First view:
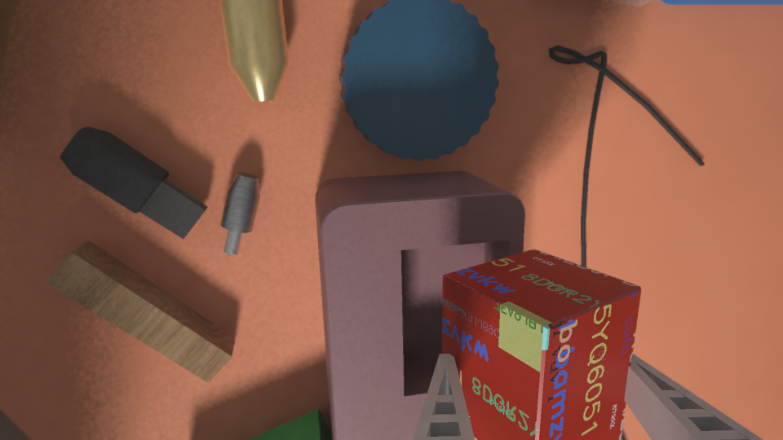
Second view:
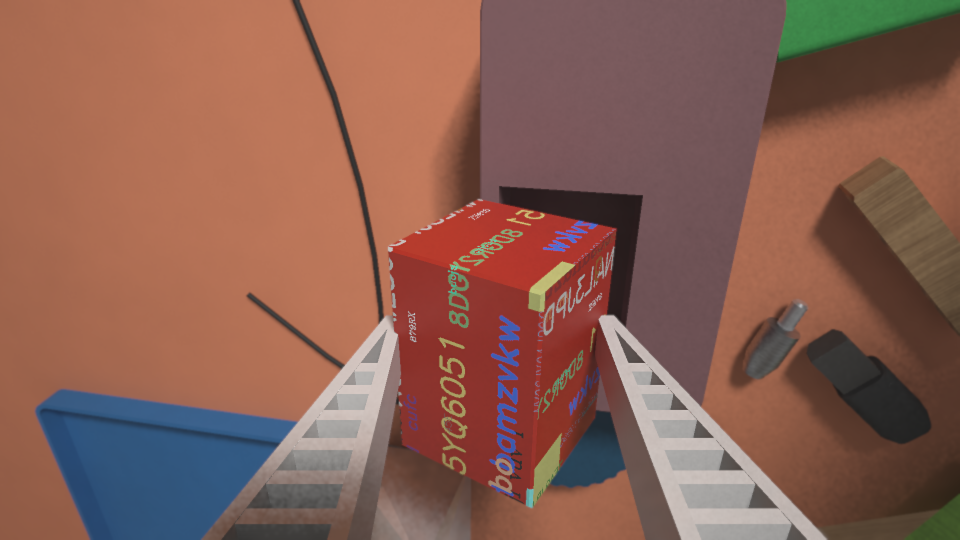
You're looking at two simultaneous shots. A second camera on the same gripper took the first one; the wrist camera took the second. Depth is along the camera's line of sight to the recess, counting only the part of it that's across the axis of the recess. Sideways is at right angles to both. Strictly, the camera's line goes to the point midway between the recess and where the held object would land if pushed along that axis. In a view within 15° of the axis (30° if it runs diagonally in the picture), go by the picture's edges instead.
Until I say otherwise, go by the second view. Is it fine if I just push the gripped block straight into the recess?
No. Swing the gripped block's tail end 21° right, pivoting on its leading end. Shift the gripped block 5.1 mm right and 0.8 mm closer to the camera. Then push it straight in.
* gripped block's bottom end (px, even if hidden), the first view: (486, 340)
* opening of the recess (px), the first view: (455, 320)
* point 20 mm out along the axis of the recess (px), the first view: (476, 350)
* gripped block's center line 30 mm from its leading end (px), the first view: (564, 388)
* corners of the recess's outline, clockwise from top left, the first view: (400, 250), (509, 240), (503, 382), (403, 396)
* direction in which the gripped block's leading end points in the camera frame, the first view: [-0.54, -0.23, 0.81]
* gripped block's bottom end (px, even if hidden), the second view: (539, 309)
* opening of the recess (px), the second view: (562, 283)
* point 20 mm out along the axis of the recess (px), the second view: (557, 318)
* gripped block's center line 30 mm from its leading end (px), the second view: (478, 365)
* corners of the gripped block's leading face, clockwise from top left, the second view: (482, 201), (614, 229), (593, 413), (481, 370)
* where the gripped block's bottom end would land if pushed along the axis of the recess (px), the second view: (545, 282)
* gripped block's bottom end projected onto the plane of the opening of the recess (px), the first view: (469, 318)
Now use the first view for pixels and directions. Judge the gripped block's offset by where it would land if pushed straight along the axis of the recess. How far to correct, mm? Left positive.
4.5 mm
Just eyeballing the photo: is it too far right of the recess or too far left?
It's too far right.
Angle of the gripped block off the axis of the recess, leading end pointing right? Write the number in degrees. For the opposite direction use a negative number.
-17
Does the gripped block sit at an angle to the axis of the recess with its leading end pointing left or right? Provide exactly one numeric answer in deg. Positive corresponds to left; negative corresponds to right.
+17
